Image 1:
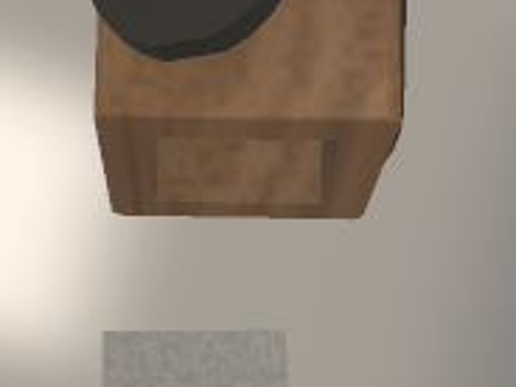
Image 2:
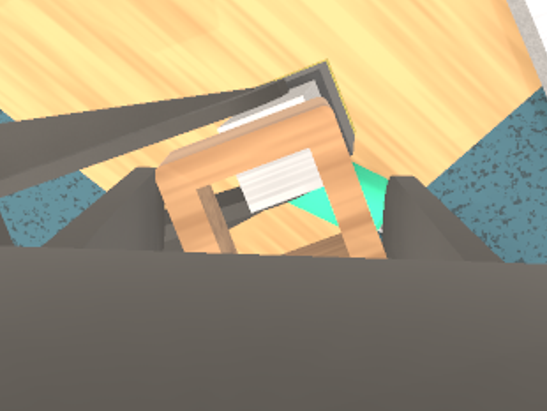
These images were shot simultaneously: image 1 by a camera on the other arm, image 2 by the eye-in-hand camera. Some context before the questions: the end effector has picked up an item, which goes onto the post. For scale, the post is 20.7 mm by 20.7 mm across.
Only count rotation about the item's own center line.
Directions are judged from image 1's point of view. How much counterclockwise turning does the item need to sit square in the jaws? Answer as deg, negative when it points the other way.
22
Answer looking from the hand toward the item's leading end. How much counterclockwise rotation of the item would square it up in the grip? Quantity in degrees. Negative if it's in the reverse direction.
-22
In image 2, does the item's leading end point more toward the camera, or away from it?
away
